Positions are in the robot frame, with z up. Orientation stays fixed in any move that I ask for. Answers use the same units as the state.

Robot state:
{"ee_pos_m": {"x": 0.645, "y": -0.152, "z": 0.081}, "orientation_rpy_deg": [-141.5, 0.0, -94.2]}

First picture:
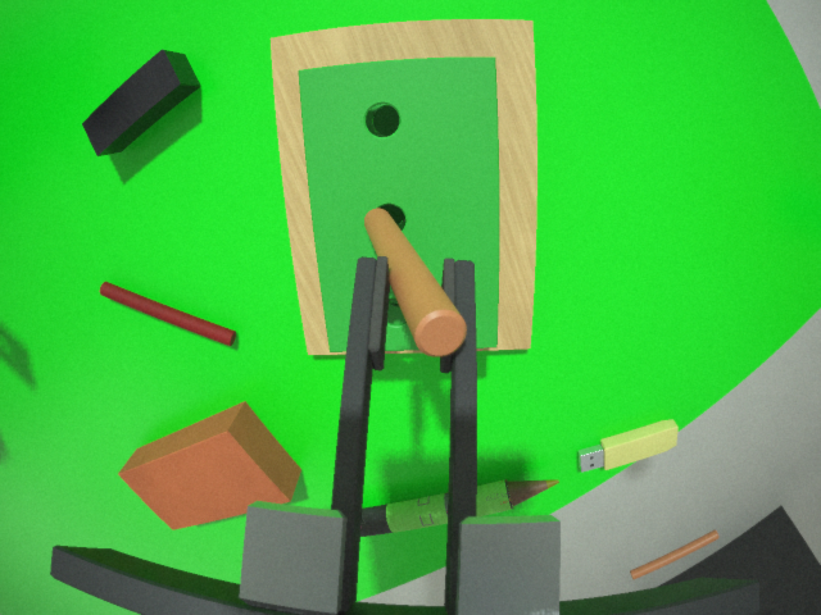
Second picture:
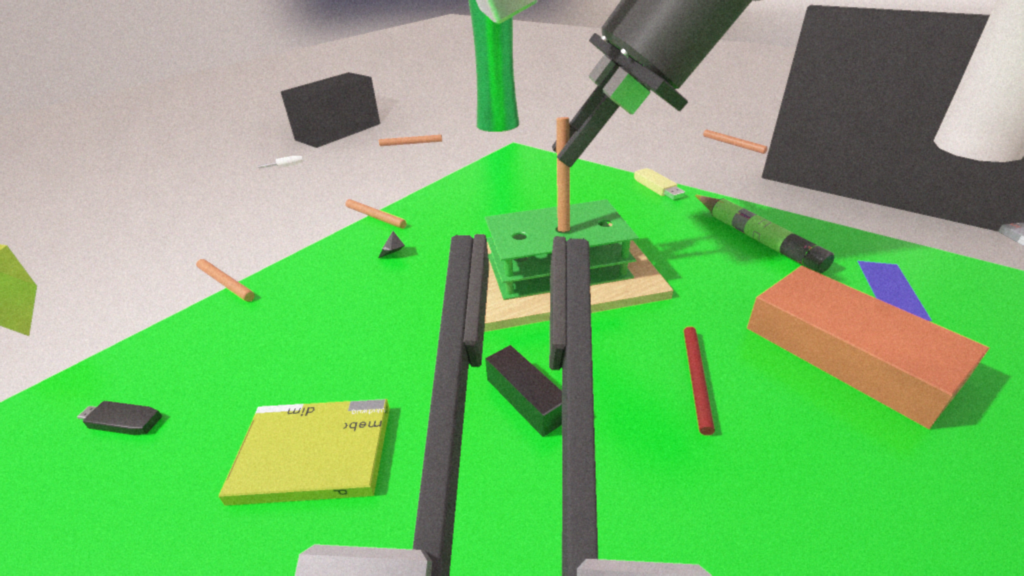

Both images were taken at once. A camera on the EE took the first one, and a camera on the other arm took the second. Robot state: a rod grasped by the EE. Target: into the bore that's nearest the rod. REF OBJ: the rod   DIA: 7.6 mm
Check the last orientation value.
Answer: [-141.5, 0.0, -94.2]
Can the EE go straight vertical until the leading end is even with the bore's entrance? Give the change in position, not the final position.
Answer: {"x": 0.000, "y": 0.000, "z": -0.001}
